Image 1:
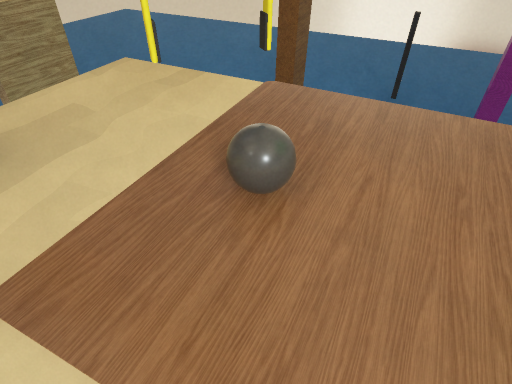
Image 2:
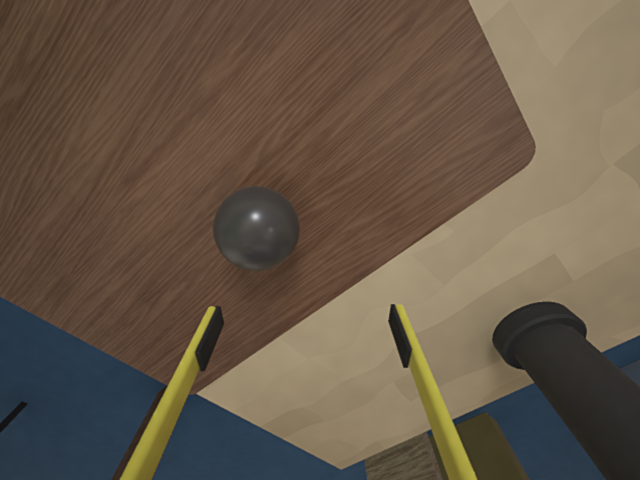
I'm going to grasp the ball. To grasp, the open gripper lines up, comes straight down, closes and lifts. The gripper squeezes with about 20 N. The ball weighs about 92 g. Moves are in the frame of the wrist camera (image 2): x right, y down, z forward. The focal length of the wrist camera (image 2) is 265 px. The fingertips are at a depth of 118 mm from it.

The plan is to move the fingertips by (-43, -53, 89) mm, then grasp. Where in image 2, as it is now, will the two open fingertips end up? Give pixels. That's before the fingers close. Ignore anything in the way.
(210, 214) and (304, 213)

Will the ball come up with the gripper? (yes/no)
yes

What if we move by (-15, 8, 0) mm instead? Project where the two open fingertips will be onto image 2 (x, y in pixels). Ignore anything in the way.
(188, 333) and (354, 331)

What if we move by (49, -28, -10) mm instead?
(335, 252) and (515, 251)
